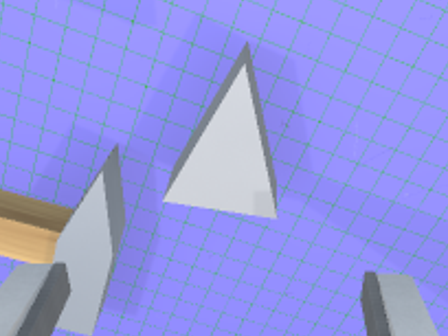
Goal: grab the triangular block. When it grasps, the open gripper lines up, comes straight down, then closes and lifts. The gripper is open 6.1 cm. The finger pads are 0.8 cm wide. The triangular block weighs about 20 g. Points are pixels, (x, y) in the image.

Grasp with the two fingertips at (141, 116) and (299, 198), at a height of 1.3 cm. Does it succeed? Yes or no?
Yes
